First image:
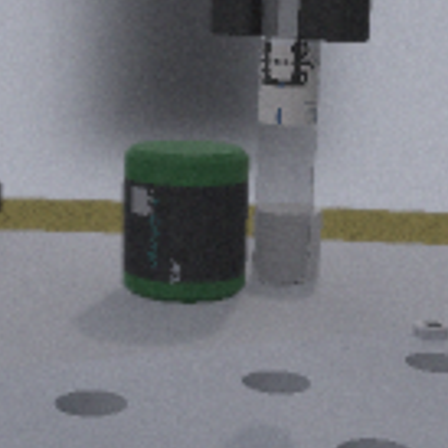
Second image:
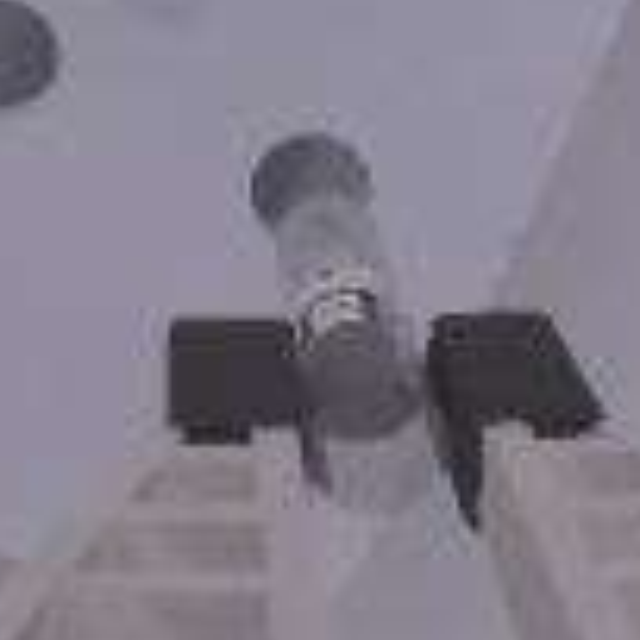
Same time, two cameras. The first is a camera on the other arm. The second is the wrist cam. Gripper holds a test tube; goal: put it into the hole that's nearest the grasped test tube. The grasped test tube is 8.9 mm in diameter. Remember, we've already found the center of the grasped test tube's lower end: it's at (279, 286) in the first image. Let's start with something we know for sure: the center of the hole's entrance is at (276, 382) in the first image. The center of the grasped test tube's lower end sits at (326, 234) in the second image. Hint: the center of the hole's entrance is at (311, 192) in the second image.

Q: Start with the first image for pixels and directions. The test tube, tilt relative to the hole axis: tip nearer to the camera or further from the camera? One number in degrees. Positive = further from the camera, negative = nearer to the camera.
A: 0
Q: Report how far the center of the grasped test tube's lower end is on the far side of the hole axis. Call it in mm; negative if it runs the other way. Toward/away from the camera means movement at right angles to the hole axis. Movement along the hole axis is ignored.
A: 0.0
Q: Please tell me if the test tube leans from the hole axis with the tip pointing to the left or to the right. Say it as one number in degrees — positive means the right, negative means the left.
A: 0
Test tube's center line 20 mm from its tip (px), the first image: (285, 160)
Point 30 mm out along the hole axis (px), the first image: (285, 197)
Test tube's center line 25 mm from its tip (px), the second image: (346, 321)
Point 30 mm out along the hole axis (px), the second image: (334, 283)
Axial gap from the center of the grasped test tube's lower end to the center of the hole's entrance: 15.8 mm
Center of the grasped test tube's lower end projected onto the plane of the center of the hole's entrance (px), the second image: (314, 190)
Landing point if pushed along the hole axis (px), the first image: (274, 381)
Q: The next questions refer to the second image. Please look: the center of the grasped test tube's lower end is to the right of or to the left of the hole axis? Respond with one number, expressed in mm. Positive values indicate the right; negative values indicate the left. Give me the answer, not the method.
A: +0.3
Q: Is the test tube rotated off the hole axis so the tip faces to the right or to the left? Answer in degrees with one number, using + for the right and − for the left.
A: 0
